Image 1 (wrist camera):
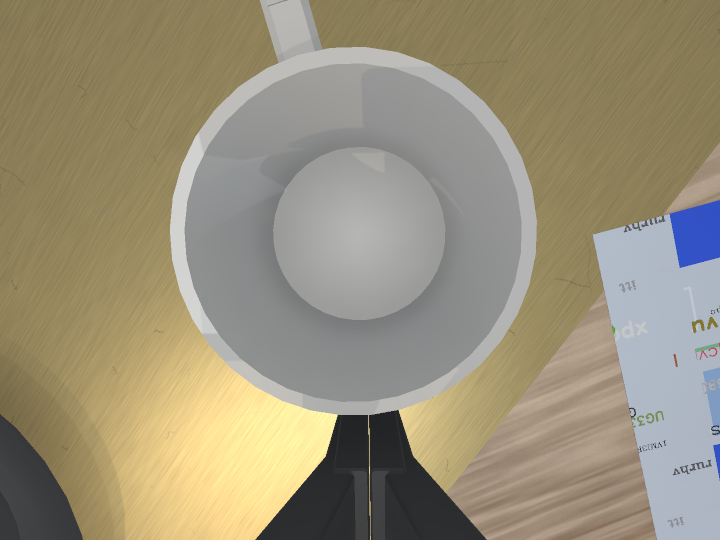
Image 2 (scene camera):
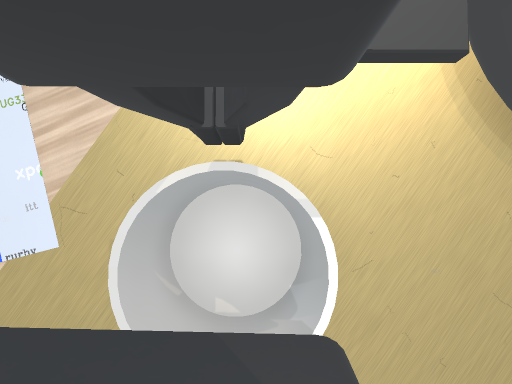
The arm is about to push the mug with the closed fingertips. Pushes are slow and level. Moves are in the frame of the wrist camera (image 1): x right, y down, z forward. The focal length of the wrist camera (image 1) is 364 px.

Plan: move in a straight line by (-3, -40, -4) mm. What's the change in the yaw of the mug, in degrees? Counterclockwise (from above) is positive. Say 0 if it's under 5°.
0
